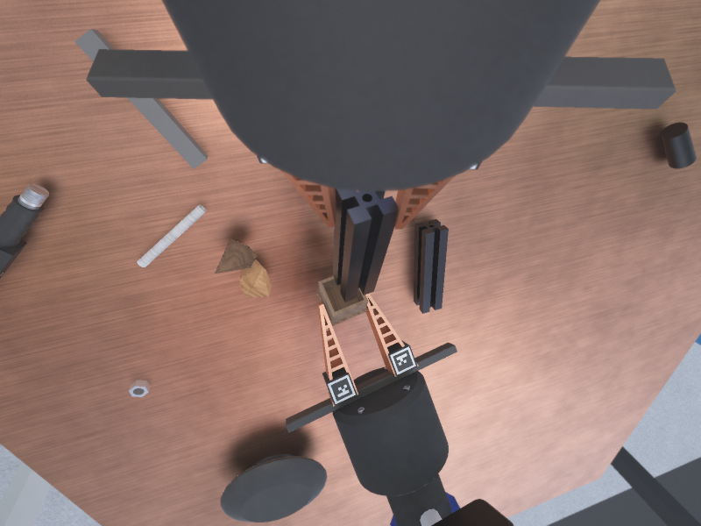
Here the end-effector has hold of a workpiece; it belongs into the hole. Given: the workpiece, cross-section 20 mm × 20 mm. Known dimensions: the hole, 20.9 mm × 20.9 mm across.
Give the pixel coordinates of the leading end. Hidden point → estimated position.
[353, 283]
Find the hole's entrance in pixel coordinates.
[343, 291]
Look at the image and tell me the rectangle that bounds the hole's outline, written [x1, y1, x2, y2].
[322, 272, 364, 312]
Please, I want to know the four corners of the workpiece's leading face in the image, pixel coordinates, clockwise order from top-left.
[332, 275], [361, 265], [374, 291], [344, 302]
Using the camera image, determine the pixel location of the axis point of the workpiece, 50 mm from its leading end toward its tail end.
[359, 242]
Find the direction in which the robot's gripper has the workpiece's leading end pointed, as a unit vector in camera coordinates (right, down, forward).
[-0.06, 0.46, 0.88]
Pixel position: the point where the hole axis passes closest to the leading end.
[343, 287]
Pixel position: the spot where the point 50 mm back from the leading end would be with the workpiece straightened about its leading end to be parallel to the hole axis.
[359, 252]
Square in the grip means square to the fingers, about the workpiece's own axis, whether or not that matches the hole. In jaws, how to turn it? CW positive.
+26°
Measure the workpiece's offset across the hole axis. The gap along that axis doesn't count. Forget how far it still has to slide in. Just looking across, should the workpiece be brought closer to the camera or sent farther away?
closer
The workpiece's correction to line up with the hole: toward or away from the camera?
Toward
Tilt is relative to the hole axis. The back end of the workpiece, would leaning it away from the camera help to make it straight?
No
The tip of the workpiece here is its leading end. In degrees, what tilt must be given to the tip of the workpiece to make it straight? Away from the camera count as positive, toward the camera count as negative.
+6°
